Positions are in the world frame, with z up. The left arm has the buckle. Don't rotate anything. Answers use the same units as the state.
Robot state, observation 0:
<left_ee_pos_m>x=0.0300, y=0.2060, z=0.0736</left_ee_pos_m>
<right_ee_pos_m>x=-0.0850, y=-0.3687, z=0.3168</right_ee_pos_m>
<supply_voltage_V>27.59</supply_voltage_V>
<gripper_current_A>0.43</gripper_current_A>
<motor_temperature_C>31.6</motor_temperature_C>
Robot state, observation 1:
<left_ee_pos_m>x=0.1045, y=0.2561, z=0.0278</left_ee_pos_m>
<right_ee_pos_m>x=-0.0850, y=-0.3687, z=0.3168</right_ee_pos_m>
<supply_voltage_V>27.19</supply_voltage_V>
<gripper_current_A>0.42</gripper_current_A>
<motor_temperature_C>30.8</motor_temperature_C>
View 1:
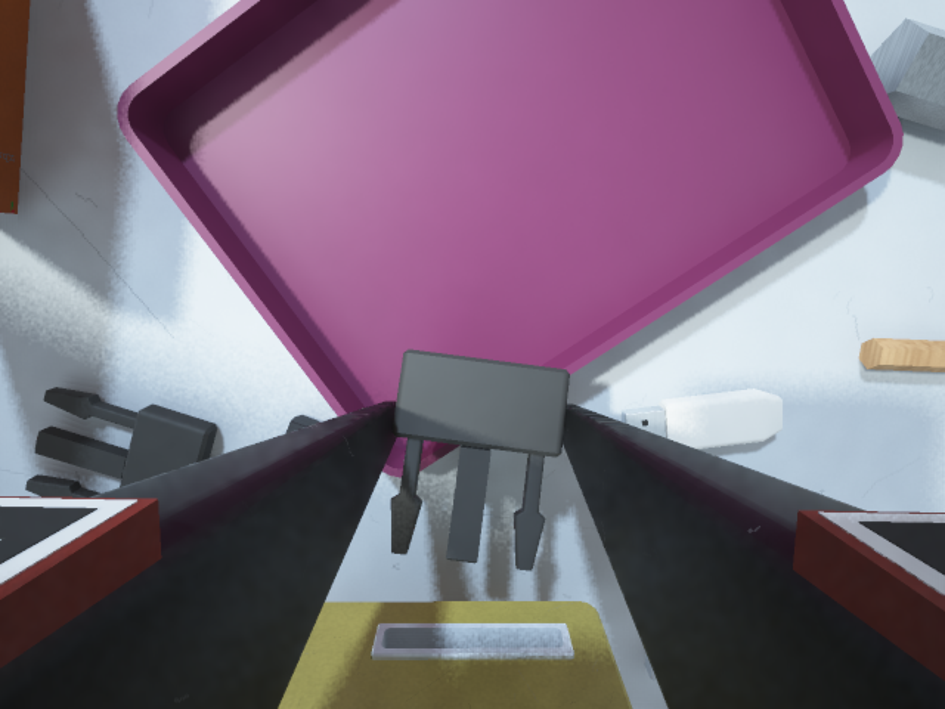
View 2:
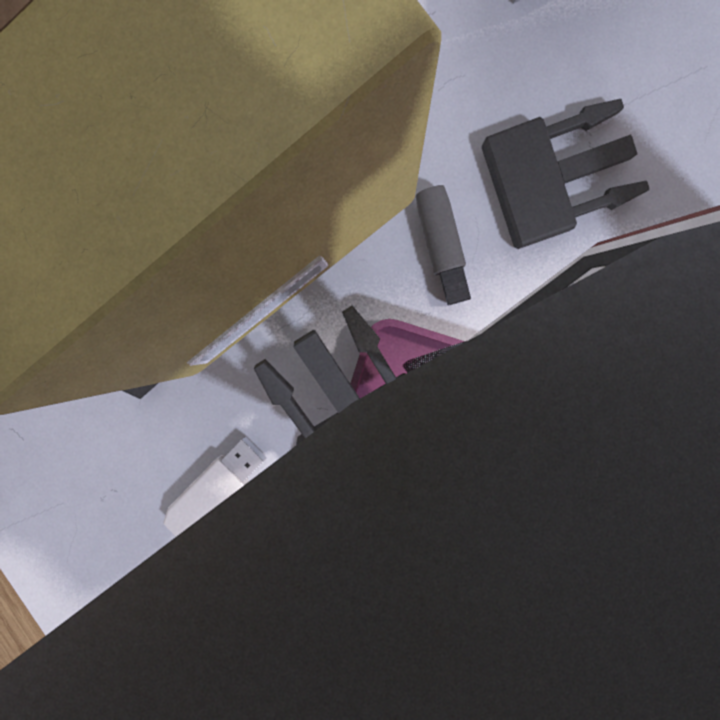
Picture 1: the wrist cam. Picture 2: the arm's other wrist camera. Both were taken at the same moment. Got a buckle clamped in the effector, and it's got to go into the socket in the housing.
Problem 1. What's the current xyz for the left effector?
x=0.1045, y=0.2561, z=0.0278

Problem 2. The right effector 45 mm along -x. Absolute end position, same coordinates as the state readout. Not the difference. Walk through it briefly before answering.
Now at x=-0.0850, y=-0.3687, z=0.3168
Move by x=-0.0450, y=0.0000, z=0.0000
x: -0.0850 - 0.0450 = -0.1300
y: -0.3687 + 0.0000 = -0.3687
z: 0.3168 + 0.0000 = 0.3168
Final answer: x=-0.1300, y=-0.3687, z=0.3168

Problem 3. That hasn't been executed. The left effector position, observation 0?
x=0.0300, y=0.2060, z=0.0736
